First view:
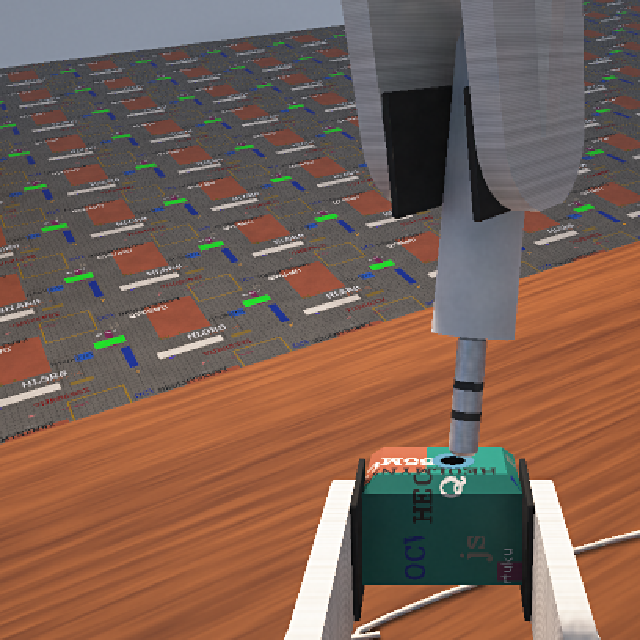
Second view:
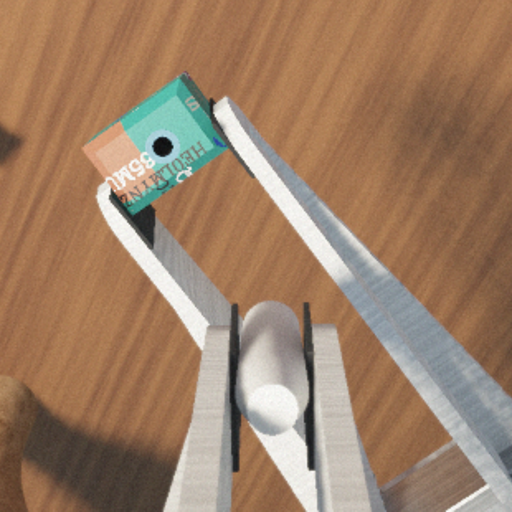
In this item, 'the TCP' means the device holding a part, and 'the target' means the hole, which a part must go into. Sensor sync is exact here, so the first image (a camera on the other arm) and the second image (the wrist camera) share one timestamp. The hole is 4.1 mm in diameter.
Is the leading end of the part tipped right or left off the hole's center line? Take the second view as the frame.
right
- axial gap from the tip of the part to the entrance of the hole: 13.6 mm
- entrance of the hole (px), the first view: [452, 460]
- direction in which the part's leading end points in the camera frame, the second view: [0.01, 0.02, 1.00]
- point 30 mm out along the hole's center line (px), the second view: [142, 182]
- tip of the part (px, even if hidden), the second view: [270, 311]
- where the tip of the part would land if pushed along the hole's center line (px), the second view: [269, 285]
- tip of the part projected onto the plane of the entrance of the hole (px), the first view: [462, 565]
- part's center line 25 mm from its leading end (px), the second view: [271, 346]
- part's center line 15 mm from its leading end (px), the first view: [473, 326]
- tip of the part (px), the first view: [462, 454]
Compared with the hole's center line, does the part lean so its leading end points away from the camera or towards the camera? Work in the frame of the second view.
away
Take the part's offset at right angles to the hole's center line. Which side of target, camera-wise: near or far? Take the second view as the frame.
Far.
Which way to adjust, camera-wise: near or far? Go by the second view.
Near.
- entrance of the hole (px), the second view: [162, 146]
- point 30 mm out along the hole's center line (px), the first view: [453, 276]
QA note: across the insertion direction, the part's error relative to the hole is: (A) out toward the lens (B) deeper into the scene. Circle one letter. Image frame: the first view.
A
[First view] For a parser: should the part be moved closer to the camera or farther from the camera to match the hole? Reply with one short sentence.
It should be moved farther from the camera.
